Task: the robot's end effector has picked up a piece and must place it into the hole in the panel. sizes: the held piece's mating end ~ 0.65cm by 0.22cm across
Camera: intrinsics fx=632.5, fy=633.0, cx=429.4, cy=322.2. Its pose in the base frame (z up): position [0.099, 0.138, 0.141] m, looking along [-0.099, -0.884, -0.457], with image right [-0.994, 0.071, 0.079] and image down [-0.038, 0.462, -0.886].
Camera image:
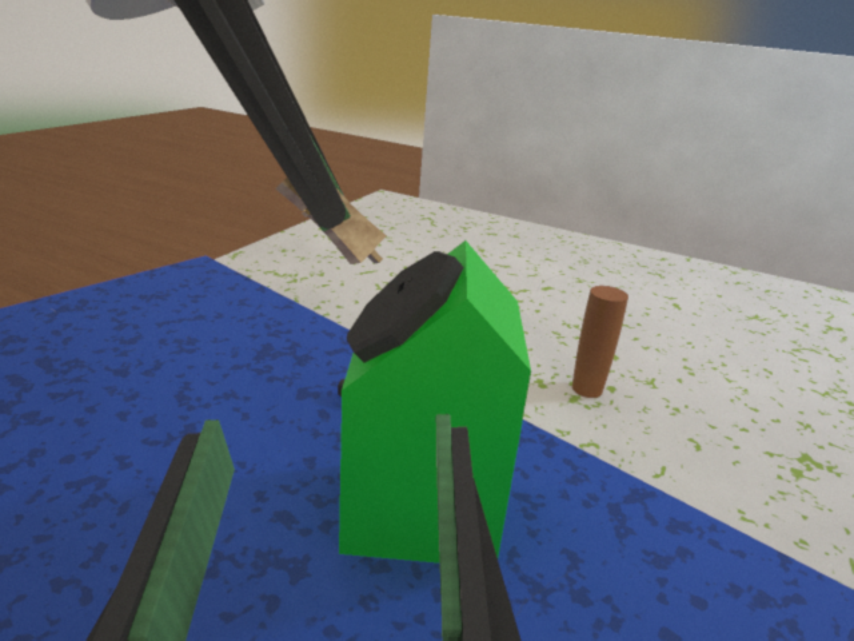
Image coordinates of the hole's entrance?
(401,287)

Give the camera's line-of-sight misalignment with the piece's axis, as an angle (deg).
79 deg

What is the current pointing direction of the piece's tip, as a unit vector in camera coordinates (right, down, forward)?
[0.67, 0.68, 0.31]

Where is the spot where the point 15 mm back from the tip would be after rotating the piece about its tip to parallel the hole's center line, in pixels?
(348,228)

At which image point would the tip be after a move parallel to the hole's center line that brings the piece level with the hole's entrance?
(399,283)

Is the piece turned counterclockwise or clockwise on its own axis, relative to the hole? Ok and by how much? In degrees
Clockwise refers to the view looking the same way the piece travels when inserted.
Can't tell exactly from this view: probably between 28 deg counterclockwise and 61 deg counterclockwise. I'd look again from closer, or from another side.

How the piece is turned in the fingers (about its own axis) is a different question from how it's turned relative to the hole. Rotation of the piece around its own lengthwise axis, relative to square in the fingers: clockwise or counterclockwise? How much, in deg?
Unclear from this view: probably between 9 deg counterclockwise and 42 deg counterclockwise. A closer look or another angle would help.

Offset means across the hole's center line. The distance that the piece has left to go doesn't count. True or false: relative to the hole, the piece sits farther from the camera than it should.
True

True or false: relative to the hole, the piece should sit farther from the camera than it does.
False

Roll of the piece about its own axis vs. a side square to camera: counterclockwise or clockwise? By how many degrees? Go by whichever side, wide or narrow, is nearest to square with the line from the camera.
Hard to tell from this view: probably between 3 deg counterclockwise and 35 deg counterclockwise. A closer look or another angle would help.

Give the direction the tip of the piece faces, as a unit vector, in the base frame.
[-0.72, 0.09, -0.69]

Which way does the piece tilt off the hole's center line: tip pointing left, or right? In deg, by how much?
right, 1 deg

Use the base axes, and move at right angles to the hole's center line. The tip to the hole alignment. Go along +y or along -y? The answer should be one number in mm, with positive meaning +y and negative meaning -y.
5.1

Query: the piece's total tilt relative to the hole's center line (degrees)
2 deg
